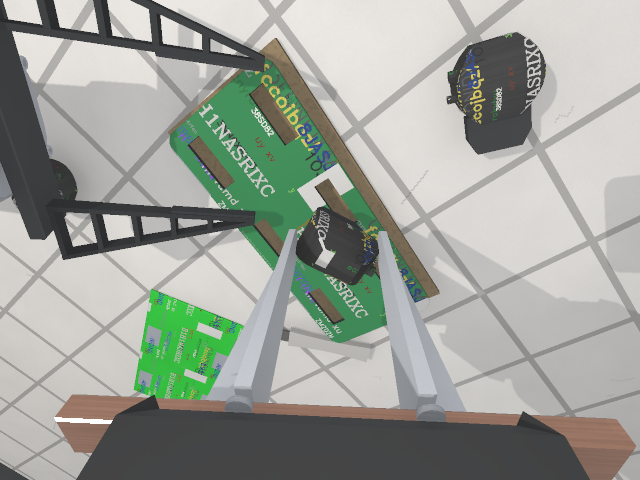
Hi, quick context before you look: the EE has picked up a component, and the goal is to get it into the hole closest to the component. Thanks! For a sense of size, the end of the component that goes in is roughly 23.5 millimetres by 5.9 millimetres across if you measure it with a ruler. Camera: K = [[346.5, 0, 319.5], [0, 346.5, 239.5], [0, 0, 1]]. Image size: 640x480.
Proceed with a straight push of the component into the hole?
Not yet. Tilt the component's tail end 5 deg left, pivoting on its tip. Roll it 27 deg clockwise, as seen from its tail end. Shift the component 2.2 mm left and 4.6 mm to the near side. Then push it straight in.
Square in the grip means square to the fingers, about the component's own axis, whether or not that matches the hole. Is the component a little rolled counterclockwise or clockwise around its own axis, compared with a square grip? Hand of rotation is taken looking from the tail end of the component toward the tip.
clockwise
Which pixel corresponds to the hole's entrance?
x=336, y=204
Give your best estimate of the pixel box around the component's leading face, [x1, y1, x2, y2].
[319, 206, 355, 229]
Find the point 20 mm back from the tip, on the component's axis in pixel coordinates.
x=337, y=238
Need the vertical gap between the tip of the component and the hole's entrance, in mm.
4.7
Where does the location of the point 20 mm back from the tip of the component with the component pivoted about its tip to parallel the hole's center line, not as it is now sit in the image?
x=332, y=238
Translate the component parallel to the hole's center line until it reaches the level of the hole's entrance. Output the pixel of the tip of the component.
x=338, y=214
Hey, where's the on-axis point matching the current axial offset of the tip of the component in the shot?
x=335, y=208
